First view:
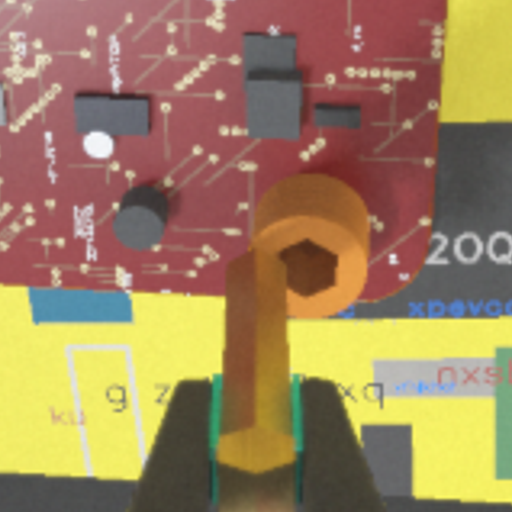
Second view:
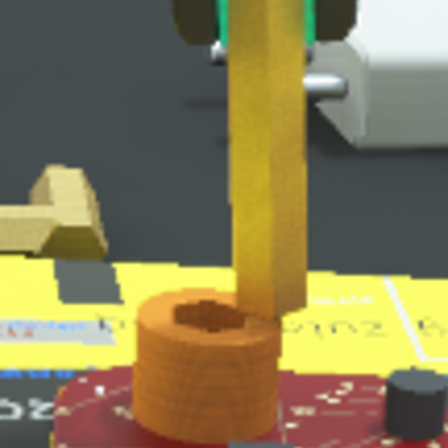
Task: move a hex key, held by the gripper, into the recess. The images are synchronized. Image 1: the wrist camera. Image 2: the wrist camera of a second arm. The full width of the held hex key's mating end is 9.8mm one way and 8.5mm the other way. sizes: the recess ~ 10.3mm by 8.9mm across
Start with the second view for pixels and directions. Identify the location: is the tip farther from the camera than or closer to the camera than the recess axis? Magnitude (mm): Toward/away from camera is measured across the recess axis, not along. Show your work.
The second view: tip at [270, 303], recess at [210, 316]
The first view: tip at [256, 276], recess at [306, 268]
Let g be the gap along the axis, d the offset away from the second view's camera, and s the offset to the right in the second view
s ≈ 7.1 mm
In the second view it looks 2.1 mm out along the axis: 0.92 g + 0.39 d = 2.1
In the first view it looks 2.0 mm out along the axis: 0.53 g + 0.85 d + 0.01 s = 2.0
Solving: g = 1.8 mm, d = 1.2 mm
Answer: 1.2 mm farther
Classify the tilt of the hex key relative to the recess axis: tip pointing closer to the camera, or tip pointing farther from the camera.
Farther
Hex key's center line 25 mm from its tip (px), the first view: [256, 360]
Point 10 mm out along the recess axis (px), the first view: [301, 306]
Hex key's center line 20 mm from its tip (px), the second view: [267, 151]
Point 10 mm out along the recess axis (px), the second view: [215, 237]
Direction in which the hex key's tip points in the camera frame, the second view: [-0.03, 0.79, 0.61]
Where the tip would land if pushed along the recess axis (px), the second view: [269, 317]
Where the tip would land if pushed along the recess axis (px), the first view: [257, 269]
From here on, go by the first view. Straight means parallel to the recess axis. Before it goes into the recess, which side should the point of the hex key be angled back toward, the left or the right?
It should be angled back toward the right.
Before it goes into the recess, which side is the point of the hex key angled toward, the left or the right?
It's angled toward the left.
